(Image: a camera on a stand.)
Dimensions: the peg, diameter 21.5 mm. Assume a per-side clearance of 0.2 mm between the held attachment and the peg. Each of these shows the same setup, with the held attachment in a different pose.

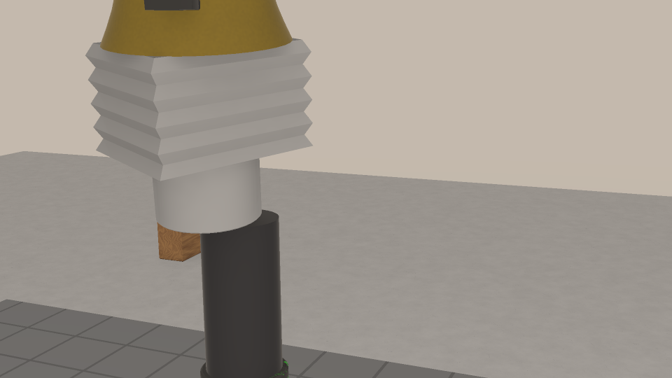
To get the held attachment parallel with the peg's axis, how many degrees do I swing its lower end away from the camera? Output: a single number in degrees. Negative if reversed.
-7
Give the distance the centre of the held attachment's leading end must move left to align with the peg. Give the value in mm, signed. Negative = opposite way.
-7.9
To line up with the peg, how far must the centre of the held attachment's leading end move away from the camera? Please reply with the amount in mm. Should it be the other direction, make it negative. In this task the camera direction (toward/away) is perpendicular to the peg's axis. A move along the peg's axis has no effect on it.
8.0
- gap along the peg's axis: 3.2 mm

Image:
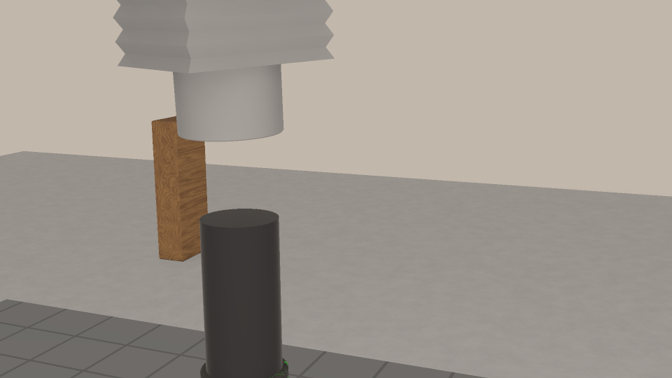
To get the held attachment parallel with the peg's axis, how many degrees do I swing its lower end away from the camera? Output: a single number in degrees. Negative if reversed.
-2
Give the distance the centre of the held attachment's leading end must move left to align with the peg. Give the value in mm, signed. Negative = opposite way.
-1.4
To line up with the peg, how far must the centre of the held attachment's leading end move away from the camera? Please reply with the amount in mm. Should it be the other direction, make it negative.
5.4
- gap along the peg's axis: 24.2 mm

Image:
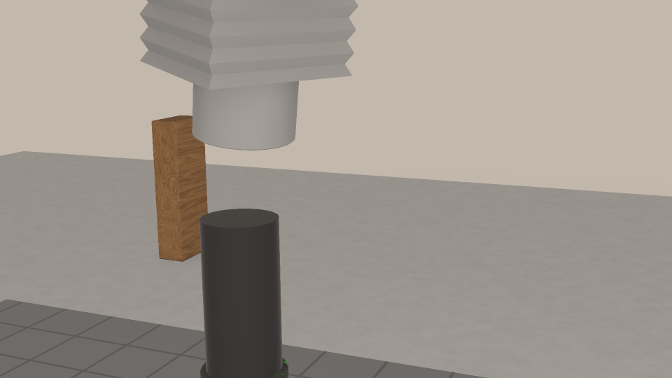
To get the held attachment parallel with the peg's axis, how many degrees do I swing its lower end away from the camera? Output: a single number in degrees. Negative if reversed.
-9
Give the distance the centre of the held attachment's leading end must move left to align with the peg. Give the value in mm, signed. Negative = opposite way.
2.0
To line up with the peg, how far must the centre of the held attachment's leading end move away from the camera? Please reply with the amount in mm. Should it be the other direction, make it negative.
0.3
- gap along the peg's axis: 22.6 mm

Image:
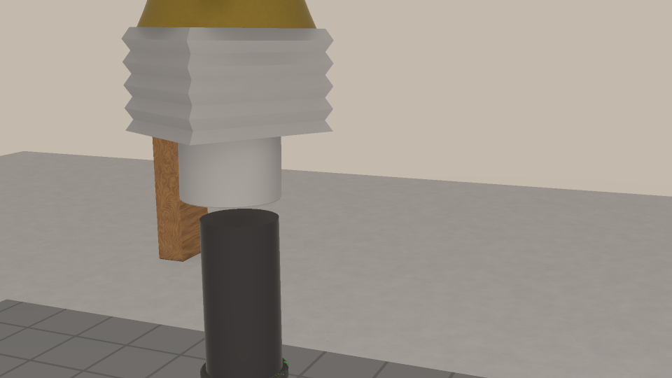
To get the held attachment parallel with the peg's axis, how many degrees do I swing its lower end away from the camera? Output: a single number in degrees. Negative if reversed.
0
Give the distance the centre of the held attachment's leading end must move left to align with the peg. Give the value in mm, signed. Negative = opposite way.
-2.1
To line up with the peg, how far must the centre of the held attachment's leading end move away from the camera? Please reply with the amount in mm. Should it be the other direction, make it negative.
0.7
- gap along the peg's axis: 5.9 mm

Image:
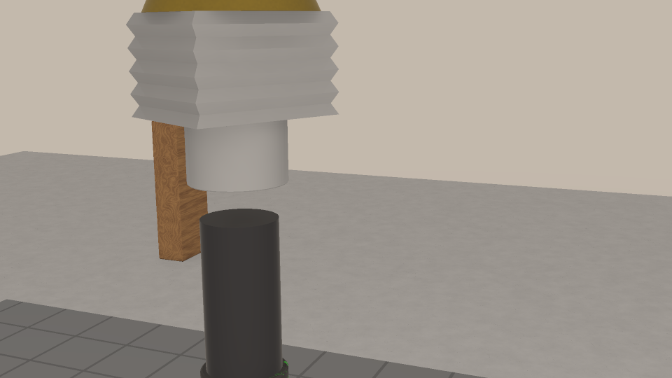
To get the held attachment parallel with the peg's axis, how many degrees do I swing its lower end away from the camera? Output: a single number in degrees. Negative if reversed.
0
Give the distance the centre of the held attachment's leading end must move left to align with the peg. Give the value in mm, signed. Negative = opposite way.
0.0
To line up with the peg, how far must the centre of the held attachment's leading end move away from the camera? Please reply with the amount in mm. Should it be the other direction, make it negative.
0.0
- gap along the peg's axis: 9.9 mm

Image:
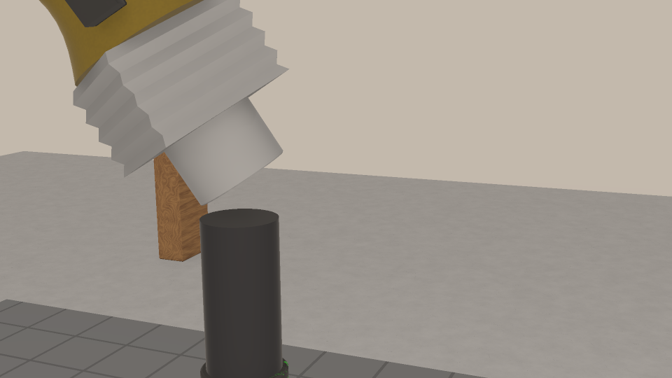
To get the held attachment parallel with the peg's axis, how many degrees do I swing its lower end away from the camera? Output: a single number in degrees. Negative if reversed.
7
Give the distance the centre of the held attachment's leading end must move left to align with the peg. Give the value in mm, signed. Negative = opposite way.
1.2
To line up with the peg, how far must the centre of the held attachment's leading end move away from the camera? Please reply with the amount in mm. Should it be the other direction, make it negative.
-5.6
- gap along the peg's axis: 9.8 mm

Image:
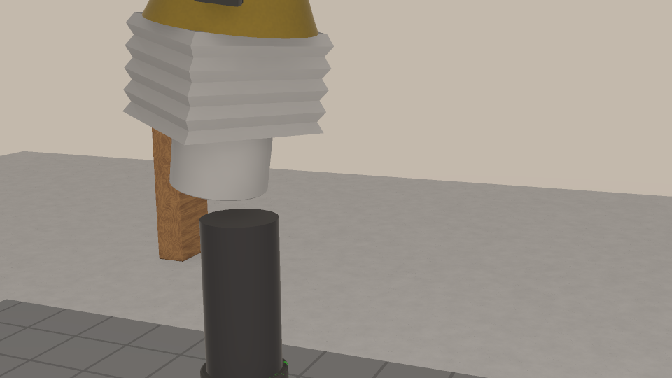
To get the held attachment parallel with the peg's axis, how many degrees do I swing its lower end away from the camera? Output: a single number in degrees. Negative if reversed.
-7
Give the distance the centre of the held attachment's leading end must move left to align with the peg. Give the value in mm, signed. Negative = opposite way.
-5.2
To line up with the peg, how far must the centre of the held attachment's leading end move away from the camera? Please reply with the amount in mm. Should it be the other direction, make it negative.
-8.4
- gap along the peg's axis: 7.7 mm

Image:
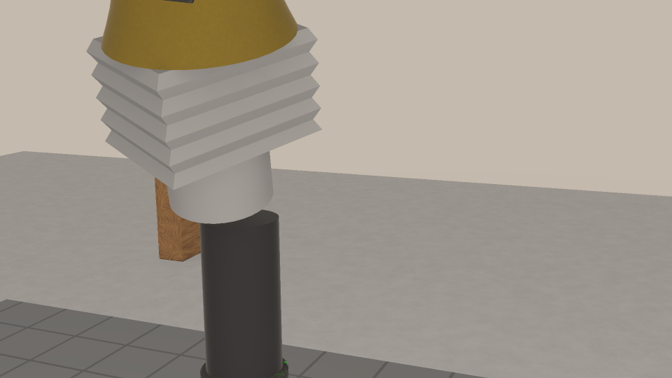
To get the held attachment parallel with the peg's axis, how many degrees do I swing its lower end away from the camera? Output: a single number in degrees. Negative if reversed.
-18
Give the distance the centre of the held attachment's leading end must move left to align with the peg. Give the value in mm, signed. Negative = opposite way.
-4.4
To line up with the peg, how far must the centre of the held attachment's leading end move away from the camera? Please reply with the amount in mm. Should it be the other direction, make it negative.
4.7
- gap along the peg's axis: 7.1 mm
